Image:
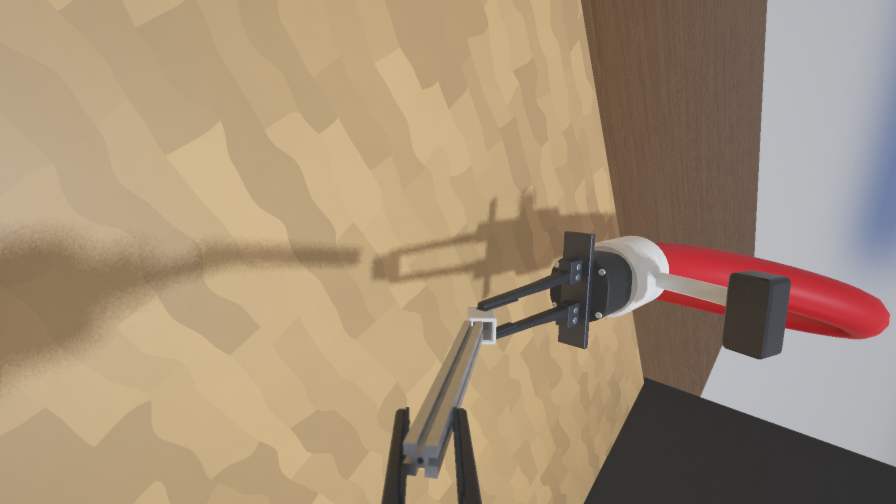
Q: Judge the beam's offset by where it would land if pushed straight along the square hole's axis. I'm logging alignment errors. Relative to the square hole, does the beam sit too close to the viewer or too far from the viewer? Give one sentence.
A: It sits too close to the viewer.
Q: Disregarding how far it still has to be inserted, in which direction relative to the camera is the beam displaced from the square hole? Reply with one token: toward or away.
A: toward
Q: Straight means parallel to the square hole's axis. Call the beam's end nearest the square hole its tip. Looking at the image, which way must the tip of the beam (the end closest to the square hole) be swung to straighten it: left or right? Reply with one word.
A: left
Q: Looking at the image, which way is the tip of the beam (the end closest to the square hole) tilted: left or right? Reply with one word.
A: right
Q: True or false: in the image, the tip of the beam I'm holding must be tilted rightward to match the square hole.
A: False
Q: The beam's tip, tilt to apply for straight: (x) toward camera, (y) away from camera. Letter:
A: x
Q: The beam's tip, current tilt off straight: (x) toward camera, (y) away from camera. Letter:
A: y
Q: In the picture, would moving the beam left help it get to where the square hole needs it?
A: No
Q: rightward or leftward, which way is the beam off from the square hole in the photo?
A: leftward
